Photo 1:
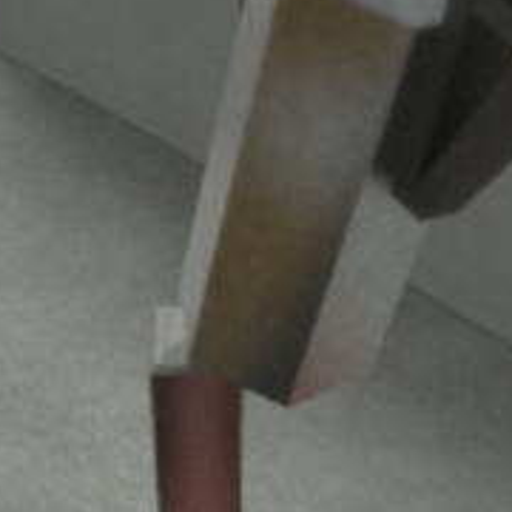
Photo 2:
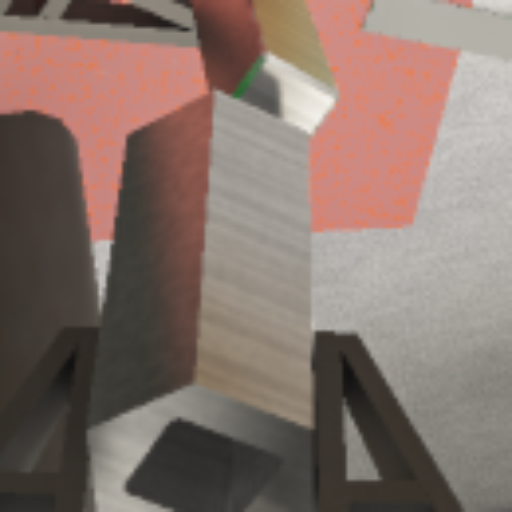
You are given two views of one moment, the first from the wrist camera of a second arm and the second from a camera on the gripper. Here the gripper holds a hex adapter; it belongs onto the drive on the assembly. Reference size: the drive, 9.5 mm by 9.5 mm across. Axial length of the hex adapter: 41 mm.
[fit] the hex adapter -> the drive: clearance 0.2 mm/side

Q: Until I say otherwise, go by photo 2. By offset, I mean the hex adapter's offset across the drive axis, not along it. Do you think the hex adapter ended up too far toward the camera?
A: No
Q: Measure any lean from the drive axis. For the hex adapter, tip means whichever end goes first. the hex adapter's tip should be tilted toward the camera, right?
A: no
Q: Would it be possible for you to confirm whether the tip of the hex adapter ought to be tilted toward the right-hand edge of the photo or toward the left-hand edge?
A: It ought to be tilted toward the left-hand edge.
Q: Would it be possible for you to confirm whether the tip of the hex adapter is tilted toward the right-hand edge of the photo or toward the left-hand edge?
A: It is tilted toward the right-hand edge.
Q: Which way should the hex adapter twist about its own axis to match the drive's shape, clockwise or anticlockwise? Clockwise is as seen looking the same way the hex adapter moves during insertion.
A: clockwise
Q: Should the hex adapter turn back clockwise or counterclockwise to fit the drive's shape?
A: clockwise
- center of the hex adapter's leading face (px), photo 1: [272, 330]
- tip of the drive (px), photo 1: [196, 335]
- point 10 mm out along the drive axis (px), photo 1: [194, 258]
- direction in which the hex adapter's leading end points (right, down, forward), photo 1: [-0.19, 0.69, 0.70]
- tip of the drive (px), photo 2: [278, 112]
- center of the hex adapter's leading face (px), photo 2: [220, 174]
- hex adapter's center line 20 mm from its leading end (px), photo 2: [212, 307]
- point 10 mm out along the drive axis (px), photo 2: [290, 159]
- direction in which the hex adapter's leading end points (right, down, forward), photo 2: [0.05, -0.54, 0.84]
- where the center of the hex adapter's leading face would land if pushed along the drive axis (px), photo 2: [217, 160]
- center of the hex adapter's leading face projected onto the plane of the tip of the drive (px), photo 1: [272, 351]
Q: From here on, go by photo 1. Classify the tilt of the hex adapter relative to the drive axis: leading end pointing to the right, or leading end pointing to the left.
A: left
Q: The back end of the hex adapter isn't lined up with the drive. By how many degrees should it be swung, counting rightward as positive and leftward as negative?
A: -11°
